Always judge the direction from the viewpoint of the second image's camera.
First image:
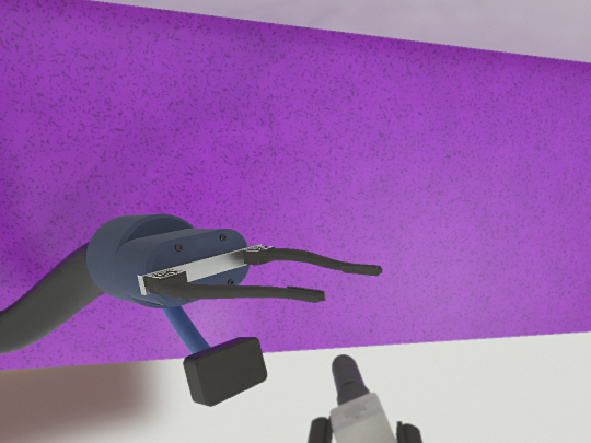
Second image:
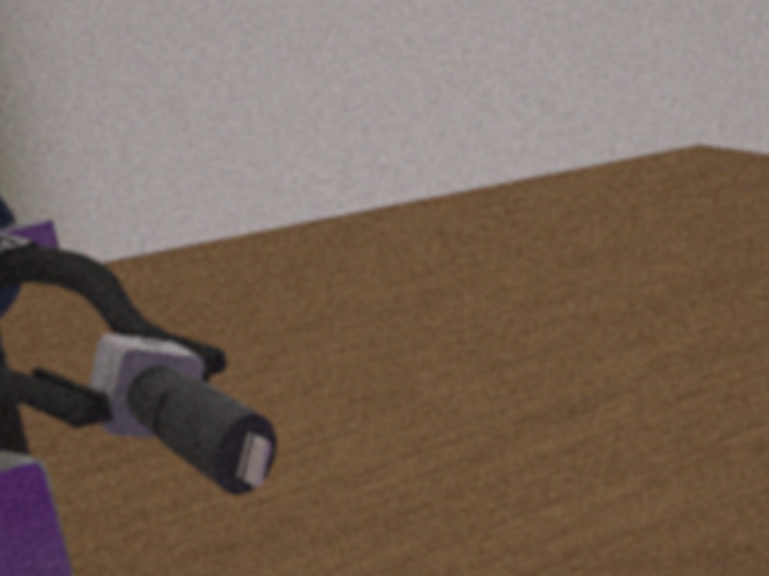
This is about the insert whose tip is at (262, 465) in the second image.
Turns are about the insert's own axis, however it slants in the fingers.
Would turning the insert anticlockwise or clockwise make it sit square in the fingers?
Anticlockwise
